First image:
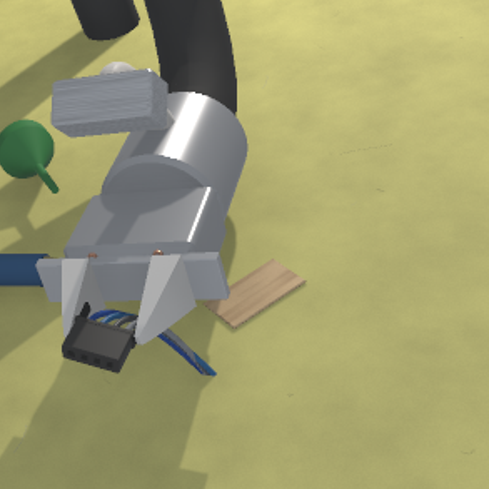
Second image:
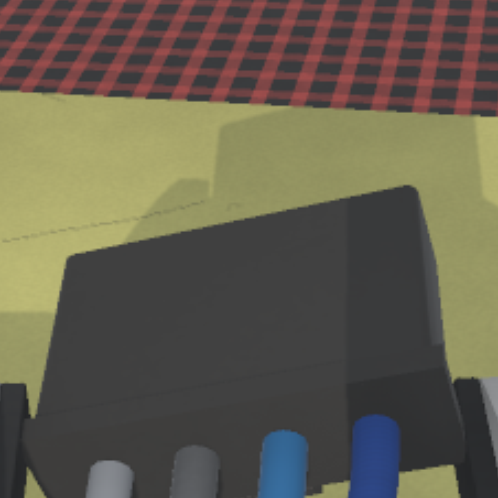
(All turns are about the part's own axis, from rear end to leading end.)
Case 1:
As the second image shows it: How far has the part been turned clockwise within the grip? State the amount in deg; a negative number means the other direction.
-17
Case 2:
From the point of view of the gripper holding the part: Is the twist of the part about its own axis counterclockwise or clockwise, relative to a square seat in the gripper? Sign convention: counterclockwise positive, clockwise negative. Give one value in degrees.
+17
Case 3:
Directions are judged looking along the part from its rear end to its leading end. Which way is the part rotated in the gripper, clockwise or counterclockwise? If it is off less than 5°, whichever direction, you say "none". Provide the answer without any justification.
Counterclockwise
